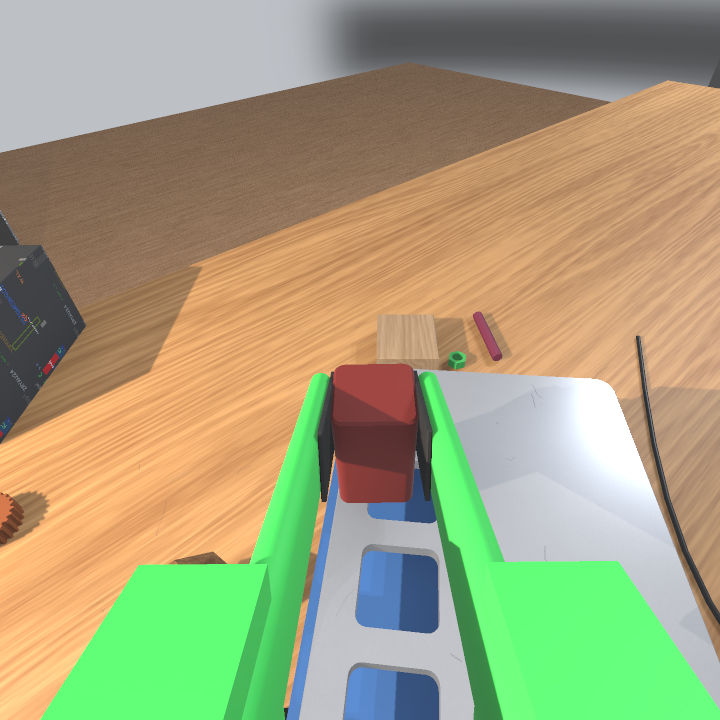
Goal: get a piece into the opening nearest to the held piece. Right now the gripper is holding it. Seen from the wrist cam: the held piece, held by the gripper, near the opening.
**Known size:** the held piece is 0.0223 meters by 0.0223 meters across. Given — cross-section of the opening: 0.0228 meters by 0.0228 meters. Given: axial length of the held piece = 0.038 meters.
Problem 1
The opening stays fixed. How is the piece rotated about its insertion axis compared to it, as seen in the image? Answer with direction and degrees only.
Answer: counterclockwise 6 degrees

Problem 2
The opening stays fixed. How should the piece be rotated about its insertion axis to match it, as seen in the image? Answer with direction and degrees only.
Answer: clockwise 6 degrees

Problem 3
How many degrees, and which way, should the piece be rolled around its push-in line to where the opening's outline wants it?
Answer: 6° clockwise.

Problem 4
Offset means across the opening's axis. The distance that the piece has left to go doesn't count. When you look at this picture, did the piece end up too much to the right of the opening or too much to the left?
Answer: left

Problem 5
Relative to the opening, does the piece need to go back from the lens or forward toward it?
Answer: Forward toward the lens, 1.0 mm.

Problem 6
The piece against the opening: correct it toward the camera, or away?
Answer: toward the camera

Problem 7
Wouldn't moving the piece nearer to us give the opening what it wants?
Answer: Yes
